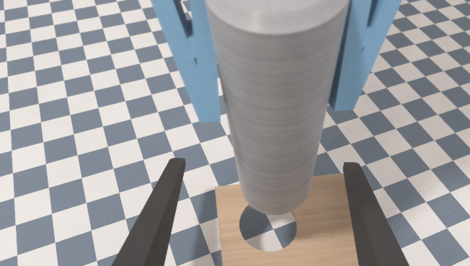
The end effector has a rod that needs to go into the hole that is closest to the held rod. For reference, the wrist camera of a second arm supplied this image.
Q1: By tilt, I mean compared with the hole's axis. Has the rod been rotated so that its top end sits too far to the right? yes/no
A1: no
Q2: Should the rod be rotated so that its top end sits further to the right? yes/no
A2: yes
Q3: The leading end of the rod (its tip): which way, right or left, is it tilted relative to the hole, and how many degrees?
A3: Right, 3.8°
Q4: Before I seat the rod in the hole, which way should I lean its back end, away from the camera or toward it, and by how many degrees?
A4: Away from the camera, by 6.7 degrees.
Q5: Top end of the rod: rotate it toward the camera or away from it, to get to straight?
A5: Away
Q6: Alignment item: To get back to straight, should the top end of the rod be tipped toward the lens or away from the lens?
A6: The top end should be tipped 6.7° away from the lens.
